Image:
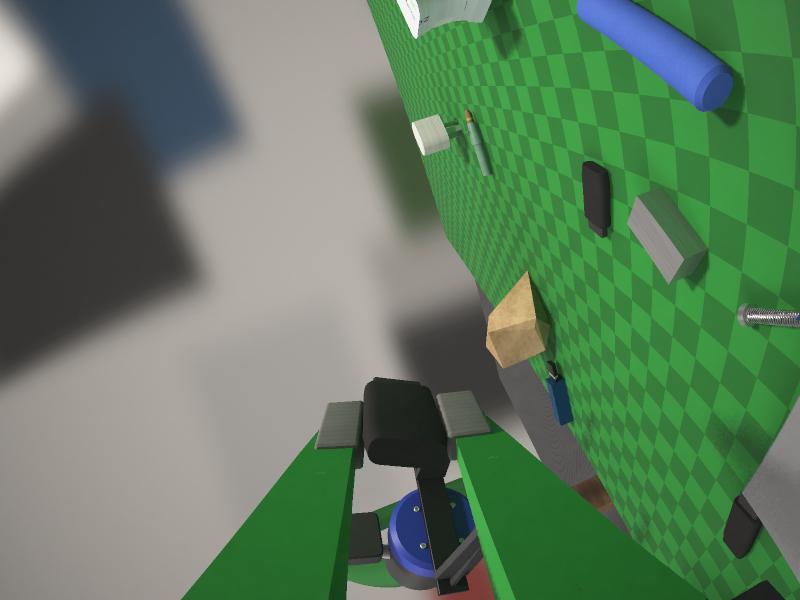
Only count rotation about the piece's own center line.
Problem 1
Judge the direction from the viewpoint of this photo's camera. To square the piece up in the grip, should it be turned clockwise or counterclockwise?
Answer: Counterclockwise
